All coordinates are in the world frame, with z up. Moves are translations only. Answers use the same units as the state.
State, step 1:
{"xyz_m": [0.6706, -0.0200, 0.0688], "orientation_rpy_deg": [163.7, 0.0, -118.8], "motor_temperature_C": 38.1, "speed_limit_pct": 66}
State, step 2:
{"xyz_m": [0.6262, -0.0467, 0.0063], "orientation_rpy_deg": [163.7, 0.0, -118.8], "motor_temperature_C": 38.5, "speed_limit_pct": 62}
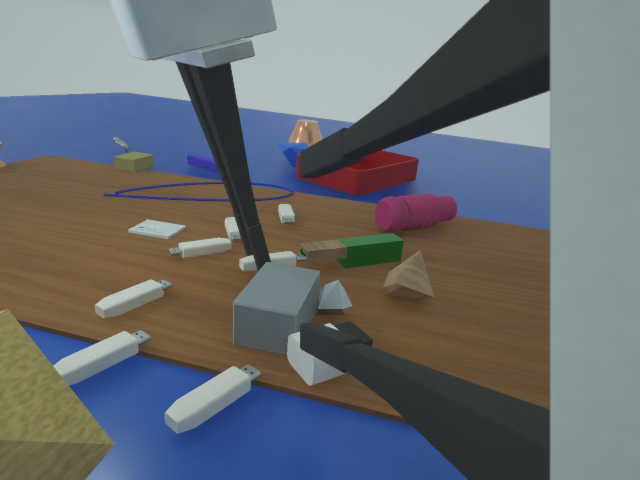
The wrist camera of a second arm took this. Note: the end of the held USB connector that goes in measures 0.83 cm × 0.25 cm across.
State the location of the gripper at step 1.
[0.6706, -0.0200, 0.0688]
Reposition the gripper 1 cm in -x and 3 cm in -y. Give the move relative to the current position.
[-0.0100, -0.0300, 0.0000]
